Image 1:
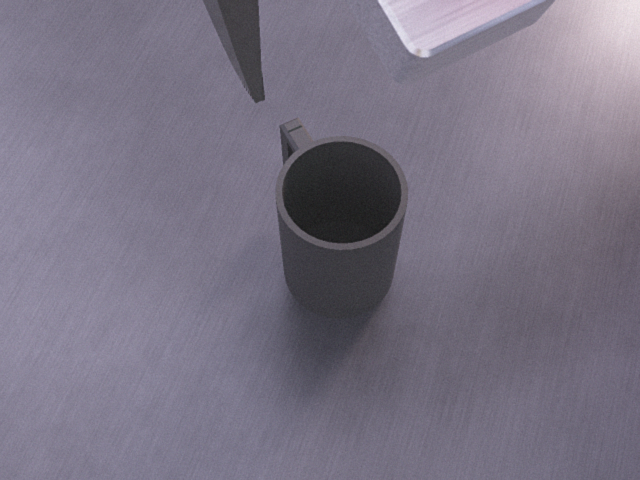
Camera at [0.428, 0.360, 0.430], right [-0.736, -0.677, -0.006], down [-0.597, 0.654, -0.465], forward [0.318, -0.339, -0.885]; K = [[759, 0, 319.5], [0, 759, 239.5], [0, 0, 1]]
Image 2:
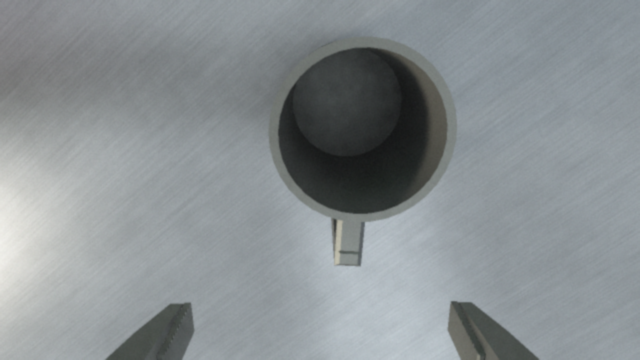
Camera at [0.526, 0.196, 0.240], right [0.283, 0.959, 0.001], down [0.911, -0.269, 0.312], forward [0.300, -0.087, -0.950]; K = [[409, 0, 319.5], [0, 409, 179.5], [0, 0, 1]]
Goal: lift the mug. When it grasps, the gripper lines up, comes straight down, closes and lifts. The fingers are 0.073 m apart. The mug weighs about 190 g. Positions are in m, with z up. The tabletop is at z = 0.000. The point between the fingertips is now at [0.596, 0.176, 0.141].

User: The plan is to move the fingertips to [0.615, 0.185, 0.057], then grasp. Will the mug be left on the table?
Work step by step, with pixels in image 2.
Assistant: Open fingertips: [274, 235] and [422, 234]
Their height above the table: 0.057 m
Way in: clear.
The fingers overlap it by 0.023 m from their tips.
Width at the pads: 0.011 m
Once gripped, the pads press on it head-on.
Weight: about 190 g
Center of mass: [350, 126], 0.050 m horizontally from the middle of where it's gripped
The pads can hold that.
Answer: No

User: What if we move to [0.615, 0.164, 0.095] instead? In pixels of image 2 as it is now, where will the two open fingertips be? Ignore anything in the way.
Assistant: [216, 290] and [395, 289]

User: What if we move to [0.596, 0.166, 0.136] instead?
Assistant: [168, 314] and [412, 313]
